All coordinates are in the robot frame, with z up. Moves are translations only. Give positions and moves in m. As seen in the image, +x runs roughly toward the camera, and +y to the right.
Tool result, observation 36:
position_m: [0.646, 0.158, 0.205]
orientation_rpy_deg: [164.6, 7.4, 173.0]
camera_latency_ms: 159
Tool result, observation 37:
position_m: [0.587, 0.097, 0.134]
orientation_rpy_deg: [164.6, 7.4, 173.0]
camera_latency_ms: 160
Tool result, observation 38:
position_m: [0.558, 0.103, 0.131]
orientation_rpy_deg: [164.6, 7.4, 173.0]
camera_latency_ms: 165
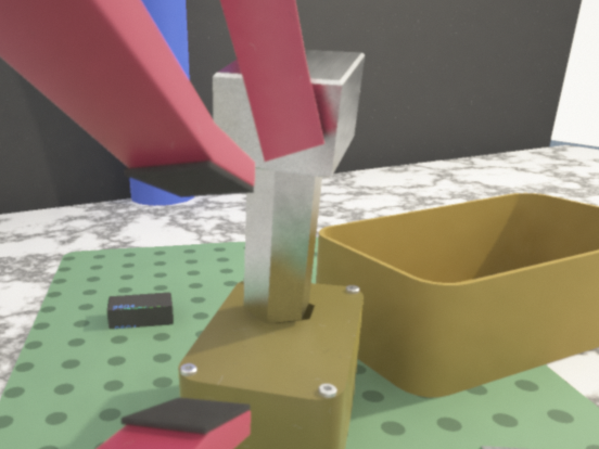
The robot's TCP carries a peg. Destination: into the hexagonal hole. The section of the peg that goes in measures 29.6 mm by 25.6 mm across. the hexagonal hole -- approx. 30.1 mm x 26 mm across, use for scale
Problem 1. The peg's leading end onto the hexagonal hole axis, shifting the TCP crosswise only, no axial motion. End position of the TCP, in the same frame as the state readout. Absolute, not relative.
[0.553, 0.107, 0.131]
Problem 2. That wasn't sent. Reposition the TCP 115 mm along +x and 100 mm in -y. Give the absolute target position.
[0.673, 0.003, 0.131]
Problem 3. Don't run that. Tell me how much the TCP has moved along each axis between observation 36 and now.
[-0.088, -0.055, -0.074]
